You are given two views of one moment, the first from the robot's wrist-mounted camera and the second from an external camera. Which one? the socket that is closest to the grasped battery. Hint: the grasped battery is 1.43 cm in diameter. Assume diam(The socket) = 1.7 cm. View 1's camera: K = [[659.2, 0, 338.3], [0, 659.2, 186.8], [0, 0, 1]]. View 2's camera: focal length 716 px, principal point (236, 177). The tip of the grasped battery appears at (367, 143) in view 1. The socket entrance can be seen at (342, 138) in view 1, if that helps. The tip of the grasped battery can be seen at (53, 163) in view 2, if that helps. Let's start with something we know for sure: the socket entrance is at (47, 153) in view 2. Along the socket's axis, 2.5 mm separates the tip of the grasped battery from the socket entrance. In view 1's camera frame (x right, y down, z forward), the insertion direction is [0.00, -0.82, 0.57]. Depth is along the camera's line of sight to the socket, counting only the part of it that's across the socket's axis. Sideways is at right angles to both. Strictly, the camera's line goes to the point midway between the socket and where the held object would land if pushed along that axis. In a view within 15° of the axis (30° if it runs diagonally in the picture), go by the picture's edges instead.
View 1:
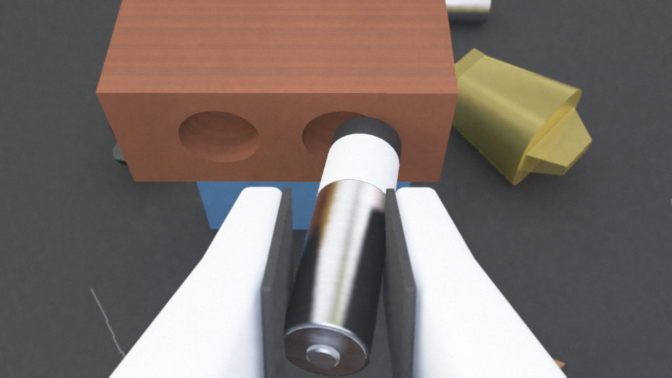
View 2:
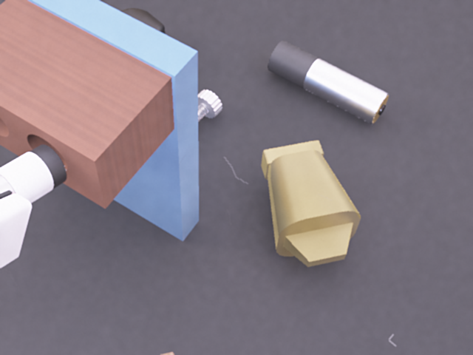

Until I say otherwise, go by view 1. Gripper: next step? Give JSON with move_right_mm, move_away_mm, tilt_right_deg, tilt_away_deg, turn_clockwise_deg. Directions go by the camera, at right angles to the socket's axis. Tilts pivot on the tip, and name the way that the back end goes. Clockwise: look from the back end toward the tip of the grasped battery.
{"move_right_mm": -5.1, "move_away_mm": 1.2, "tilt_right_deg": 9, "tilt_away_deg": 12, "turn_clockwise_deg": 0}

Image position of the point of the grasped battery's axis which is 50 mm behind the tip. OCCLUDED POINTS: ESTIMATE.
(323, 352)

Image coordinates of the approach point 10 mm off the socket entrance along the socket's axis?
(342, 176)

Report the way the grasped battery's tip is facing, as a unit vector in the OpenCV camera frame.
[0.16, -0.68, 0.72]

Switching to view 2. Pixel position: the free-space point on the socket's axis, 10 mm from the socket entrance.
(26, 173)

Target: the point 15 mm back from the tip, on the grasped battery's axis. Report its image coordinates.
(15, 185)

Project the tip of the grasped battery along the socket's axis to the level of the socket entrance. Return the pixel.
(58, 157)

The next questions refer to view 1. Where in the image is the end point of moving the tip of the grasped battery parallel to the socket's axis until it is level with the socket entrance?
(366, 134)
